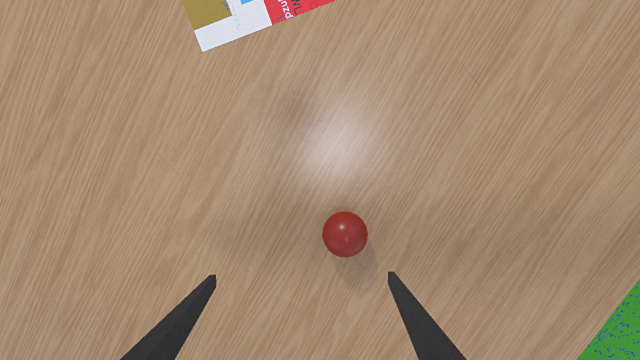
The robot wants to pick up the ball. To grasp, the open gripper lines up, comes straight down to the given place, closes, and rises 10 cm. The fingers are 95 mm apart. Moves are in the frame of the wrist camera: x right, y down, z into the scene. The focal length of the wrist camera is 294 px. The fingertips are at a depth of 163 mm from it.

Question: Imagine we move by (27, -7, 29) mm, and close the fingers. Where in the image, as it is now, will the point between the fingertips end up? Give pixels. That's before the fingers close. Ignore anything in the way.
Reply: (346, 252)

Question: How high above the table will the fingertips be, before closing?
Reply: 43 mm

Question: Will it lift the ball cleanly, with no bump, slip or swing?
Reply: No.

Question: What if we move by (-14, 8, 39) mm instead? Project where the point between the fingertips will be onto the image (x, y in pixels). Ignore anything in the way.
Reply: (284, 270)

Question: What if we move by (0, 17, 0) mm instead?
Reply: (302, 309)

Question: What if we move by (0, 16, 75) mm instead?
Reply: (307, 267)

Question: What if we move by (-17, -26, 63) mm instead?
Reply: (284, 216)
